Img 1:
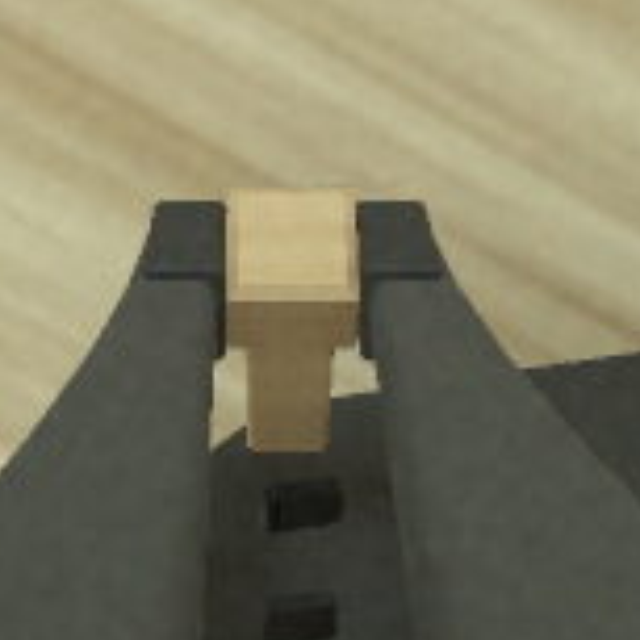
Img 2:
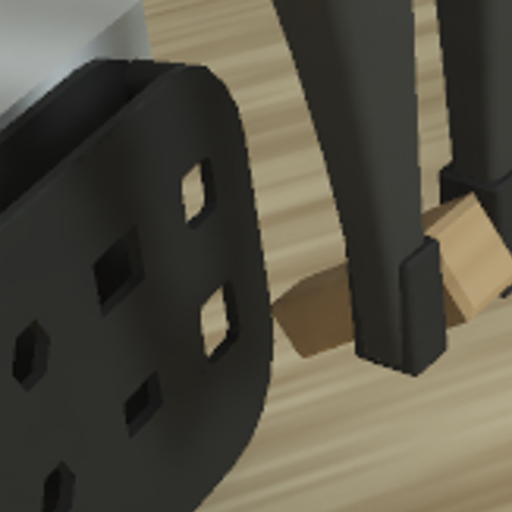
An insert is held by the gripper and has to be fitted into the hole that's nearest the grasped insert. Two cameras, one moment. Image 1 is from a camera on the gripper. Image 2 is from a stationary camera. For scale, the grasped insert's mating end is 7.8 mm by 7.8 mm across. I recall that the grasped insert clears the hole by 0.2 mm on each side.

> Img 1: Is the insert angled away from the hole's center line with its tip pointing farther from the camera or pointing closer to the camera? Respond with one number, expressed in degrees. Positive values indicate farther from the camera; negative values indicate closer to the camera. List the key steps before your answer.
If it were straight, the insert would be seen about 58° from end-on
It's seen about 28° from end-on
Its tail end leans 58 - 28 = 30° closer to the camera, so its tip points farther from the camera
=> 30
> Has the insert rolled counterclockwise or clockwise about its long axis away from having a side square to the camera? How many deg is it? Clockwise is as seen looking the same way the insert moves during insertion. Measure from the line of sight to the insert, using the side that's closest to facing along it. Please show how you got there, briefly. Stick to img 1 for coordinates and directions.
Across its tip, its midline runs from [246, 415] to [327, 415]
Square to the camera, that would run from [246, 414] to [327, 416]
So it's rolled about 2° counterclockwise
=> counterclockwise, 2 degrees
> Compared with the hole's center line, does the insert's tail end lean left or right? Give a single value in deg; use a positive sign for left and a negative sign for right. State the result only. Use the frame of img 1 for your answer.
-7
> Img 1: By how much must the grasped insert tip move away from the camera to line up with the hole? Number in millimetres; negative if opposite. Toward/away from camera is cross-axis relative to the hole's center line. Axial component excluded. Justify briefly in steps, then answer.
Img 1: tip at [286, 415], hole at [302, 503]
Img 2: tip at [305, 317], hole at [220, 322]
Let g be the gap along the axis, d the offset away from img 1's camera, and s the offset to the right in img 1
s ≈ 0.4 mm
In img 1 it looks 8.4 mm out along the axis: 0.83 g + 0.56 d = 8.4
In img 2 it looks -1.8 mm across the axis (down is positive): 0.75 d + 0.67 s = -1.8
Solving: g = 12.0 mm, d = -2.8 mm
=> 2.8
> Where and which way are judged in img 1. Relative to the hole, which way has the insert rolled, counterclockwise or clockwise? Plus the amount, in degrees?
0 degrees
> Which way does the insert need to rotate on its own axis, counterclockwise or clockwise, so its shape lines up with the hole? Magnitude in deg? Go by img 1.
0 degrees
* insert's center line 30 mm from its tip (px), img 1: [291, 241]
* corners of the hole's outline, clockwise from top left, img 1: [263, 485], [342, 474], [342, 523], [259, 535]
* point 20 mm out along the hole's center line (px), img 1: [263, 331]
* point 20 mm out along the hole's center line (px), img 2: [372, 342]
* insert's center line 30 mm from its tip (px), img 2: [472, 255]
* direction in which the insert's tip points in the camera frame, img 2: [-0.74, 0.25, 0.63]
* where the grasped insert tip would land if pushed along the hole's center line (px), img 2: [214, 306]
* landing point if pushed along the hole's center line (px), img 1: [309, 519]
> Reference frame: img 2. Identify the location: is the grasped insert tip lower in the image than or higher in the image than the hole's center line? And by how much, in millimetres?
higher, 1.8 mm
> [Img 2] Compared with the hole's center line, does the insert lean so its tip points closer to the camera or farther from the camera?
farther
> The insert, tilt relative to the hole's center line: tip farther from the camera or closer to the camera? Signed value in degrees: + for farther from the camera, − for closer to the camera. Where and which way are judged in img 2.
27
